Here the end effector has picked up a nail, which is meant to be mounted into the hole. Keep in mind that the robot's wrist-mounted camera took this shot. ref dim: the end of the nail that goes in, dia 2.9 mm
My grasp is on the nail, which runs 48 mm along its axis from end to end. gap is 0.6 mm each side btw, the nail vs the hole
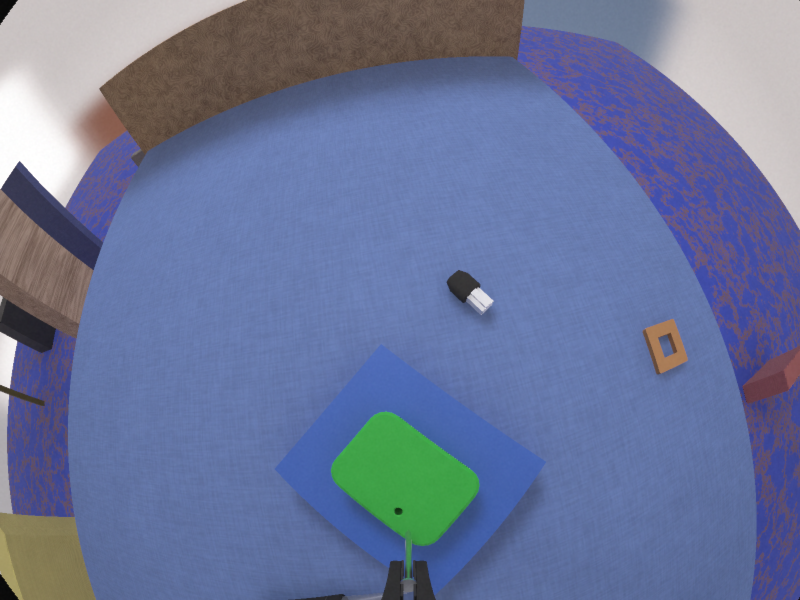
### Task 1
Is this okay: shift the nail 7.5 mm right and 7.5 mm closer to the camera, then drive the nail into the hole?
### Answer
Not yet. That move goes the wrong way. Tilt the nail's back end 7° left and 8° closer to the camera, pivoting on its tip. Move the nail 7.5 mm left and 7.5 mm closer to the camera. Then guide it straight in.
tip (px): (408, 529)
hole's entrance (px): (398, 511)
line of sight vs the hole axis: 16°
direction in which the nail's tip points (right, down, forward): [0.00, 0.27, 0.96]
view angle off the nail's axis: 28°
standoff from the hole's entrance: 1.6 mm
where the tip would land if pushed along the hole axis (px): (408, 528)
